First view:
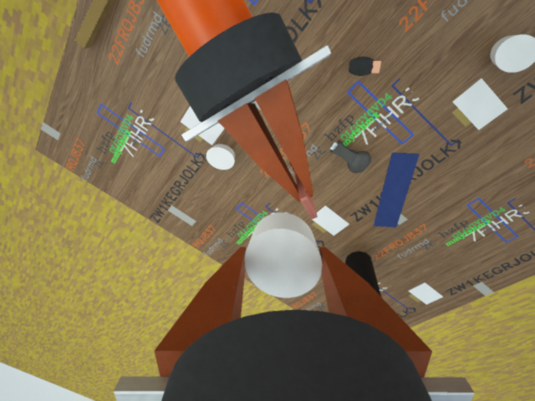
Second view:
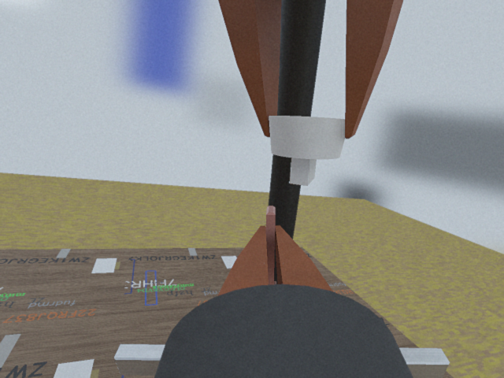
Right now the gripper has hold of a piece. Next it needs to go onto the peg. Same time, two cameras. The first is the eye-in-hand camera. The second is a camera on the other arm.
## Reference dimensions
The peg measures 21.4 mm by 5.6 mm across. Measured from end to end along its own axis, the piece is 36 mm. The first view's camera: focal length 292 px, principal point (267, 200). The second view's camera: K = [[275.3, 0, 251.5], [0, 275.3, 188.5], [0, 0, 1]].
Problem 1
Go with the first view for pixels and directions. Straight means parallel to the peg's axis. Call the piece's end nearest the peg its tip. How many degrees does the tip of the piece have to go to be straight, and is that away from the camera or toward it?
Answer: 4°, toward the camera
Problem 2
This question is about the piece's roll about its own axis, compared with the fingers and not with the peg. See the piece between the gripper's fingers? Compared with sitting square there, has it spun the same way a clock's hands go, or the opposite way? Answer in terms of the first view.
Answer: It has spun the opposite way to a clock's hands, by 10°.
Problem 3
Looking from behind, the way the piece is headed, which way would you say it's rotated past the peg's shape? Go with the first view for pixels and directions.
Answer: Clockwise.
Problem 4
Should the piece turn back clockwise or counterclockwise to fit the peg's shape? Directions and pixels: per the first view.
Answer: counterclockwise
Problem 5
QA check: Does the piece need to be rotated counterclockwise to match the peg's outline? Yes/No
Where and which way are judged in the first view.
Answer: Yes
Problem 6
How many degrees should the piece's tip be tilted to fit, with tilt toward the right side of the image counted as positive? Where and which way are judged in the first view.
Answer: -4°
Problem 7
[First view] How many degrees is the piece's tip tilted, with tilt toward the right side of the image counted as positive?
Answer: 4°
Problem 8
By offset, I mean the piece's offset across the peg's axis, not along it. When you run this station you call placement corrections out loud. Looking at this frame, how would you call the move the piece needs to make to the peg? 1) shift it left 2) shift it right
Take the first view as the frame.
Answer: 2
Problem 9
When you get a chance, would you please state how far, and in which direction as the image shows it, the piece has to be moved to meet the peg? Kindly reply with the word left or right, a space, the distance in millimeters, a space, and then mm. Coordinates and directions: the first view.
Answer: right 20.1 mm
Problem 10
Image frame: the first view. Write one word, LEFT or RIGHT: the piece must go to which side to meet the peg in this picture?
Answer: RIGHT
